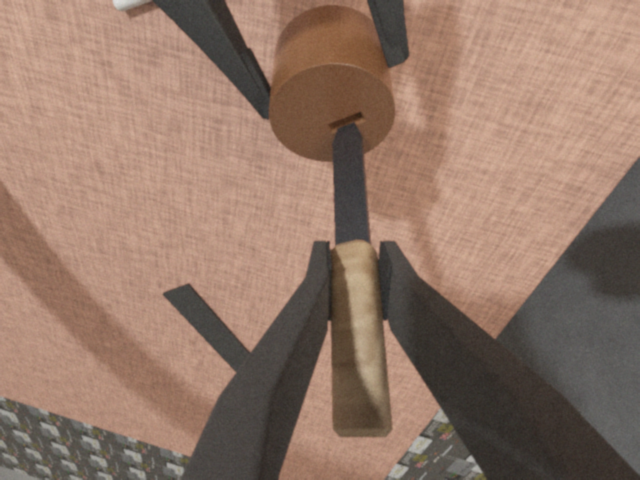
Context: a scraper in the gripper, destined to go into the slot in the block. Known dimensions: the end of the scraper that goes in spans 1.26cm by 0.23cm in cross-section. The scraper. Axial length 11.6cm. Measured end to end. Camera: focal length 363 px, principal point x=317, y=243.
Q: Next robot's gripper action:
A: It's lined up and straight, so push it straight in.

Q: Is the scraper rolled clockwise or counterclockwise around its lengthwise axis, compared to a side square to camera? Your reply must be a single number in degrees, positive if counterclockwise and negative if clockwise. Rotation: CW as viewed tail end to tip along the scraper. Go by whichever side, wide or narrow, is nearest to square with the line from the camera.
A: 21

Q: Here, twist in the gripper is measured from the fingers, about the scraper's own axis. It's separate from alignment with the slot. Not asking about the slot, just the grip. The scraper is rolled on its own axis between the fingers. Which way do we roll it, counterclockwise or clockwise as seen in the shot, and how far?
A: Clockwise, 27°

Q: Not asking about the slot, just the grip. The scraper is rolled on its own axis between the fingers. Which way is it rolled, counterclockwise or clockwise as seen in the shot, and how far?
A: Counterclockwise, 27°
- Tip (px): x=346, y=126
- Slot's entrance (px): x=345, y=122
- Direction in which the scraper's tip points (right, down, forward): [0.00, -0.88, 0.48]
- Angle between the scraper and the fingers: 37°
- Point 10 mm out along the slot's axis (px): x=346, y=140
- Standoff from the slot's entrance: 1.3 mm
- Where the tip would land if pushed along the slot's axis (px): x=346, y=123
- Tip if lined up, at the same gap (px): x=346, y=125
